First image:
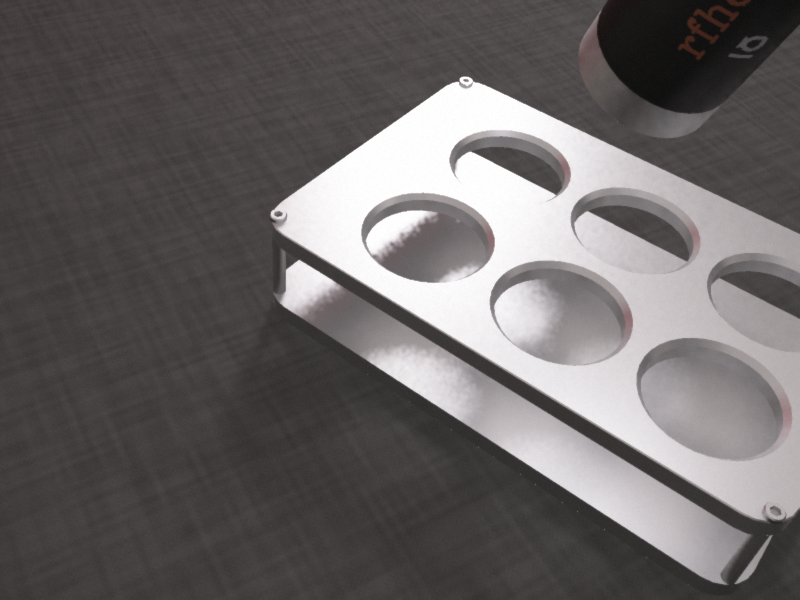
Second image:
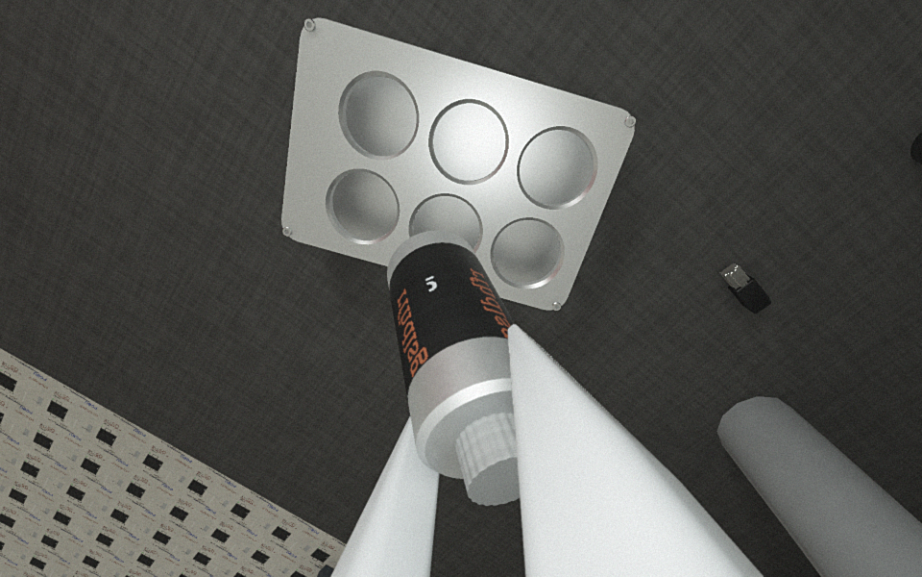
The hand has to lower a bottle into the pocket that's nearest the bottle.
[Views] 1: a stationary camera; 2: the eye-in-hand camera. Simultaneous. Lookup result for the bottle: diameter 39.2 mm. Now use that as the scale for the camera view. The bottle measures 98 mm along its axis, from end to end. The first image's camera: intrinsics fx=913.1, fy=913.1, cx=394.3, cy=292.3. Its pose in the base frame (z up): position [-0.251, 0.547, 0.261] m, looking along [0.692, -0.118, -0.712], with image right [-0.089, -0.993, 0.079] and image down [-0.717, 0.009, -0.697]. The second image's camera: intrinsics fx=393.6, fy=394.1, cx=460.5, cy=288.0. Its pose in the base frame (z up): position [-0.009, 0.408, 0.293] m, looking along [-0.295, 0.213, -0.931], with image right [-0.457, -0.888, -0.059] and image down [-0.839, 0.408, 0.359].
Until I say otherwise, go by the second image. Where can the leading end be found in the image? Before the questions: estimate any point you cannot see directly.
[432, 269]

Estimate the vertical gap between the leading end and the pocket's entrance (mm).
88.0 mm

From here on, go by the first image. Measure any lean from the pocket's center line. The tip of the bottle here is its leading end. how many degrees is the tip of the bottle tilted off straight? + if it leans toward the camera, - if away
-14°

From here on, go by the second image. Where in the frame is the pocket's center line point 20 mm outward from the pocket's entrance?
[442, 238]

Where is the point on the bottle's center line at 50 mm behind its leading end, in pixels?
[459, 346]

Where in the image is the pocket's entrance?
[445, 231]

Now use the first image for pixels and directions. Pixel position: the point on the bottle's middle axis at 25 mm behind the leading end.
[693, 17]

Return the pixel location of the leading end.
[642, 80]

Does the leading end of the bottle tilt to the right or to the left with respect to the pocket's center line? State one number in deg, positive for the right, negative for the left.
-17

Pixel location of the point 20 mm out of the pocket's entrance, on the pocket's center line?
[574, 267]

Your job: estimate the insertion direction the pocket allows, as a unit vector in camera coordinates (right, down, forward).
[-0.08, 0.70, 0.71]

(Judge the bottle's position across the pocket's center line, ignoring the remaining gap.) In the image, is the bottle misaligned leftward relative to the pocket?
No

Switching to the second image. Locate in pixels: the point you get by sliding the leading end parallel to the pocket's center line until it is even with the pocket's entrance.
[449, 226]

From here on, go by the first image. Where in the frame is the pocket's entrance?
[561, 310]

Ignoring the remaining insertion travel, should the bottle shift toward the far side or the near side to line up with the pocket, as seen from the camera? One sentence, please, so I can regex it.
It should shift toward the near side.

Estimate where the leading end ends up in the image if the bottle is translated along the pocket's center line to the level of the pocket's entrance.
[571, 306]
